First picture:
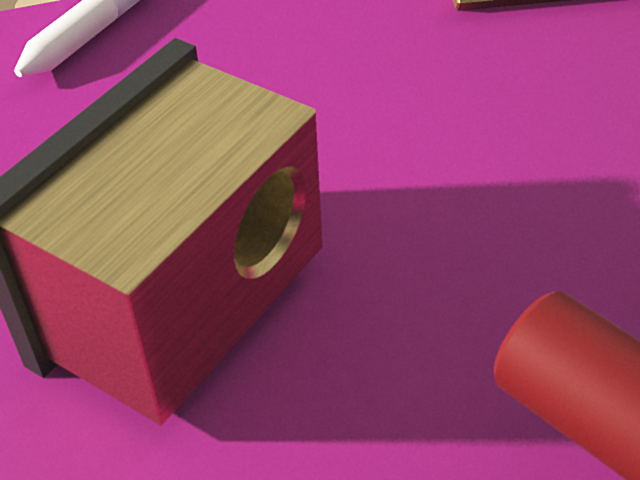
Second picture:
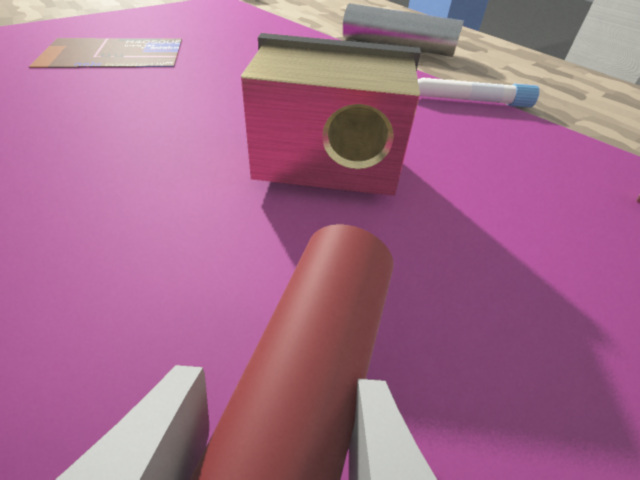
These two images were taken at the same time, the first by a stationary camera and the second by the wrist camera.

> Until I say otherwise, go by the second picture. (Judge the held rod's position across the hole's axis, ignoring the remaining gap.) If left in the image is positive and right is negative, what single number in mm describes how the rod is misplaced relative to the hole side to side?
-1 mm
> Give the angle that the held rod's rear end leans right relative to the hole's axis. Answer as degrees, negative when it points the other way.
-12
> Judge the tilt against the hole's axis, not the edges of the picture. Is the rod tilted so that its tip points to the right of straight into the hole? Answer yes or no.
yes
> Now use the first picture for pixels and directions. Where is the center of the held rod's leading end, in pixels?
(526, 335)
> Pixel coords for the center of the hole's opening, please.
(271, 223)
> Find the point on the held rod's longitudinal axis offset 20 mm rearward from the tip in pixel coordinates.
(618, 398)
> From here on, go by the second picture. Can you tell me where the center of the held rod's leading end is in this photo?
(350, 254)
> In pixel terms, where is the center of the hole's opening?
(357, 138)
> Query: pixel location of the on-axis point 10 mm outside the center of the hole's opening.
(356, 153)
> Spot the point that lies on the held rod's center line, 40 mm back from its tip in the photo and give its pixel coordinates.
(291, 416)
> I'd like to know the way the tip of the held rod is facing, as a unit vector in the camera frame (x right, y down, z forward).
[0.31, -0.66, 0.68]
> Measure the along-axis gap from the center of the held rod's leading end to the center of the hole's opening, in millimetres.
58 mm
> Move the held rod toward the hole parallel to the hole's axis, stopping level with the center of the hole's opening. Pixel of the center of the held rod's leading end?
(360, 137)
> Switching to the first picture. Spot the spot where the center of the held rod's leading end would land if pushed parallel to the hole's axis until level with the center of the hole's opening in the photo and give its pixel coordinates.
(273, 218)
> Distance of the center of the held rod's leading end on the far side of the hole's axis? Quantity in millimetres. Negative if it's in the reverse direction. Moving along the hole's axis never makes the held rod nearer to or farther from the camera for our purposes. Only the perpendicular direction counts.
0
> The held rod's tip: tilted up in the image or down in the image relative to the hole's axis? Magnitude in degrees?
Up, 9°
